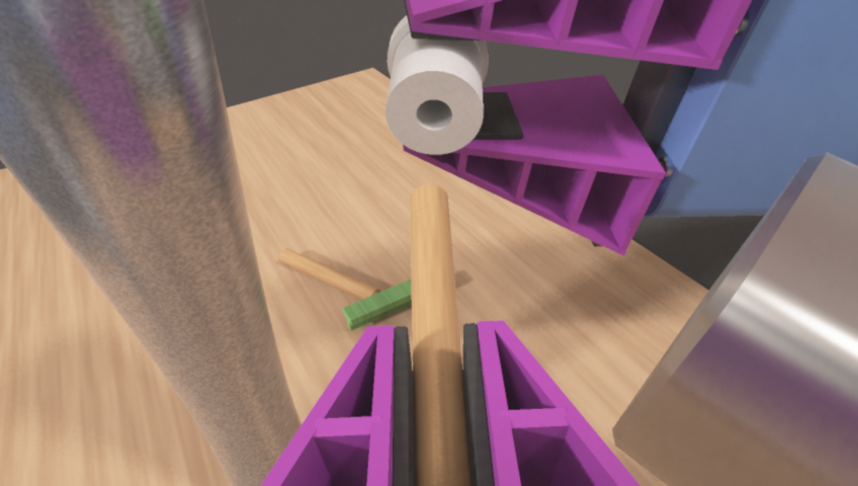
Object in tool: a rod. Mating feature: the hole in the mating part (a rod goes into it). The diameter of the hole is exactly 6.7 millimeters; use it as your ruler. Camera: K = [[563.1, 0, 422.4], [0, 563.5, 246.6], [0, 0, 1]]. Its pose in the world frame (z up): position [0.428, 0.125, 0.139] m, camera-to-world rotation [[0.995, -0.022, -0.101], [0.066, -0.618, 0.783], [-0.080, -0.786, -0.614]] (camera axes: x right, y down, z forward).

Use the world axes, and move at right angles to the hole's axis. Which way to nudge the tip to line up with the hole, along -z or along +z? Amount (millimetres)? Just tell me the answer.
0.0 mm
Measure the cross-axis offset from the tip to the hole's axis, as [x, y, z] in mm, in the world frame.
[0.0, 0.0, 0.0]
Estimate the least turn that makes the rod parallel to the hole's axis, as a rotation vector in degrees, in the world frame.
[-1, 1, -4]
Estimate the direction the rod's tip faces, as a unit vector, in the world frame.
[-0.08, 0.98, 0.16]
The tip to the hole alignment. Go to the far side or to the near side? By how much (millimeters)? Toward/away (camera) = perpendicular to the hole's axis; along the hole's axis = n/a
0.0 mm
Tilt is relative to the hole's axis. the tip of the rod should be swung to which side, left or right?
right
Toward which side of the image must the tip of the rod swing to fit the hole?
Right
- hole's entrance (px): (434, 115)
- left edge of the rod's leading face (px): (415, 195)
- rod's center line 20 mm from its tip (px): (433, 294)
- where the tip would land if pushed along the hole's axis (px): (434, 115)
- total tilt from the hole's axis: 4.6°
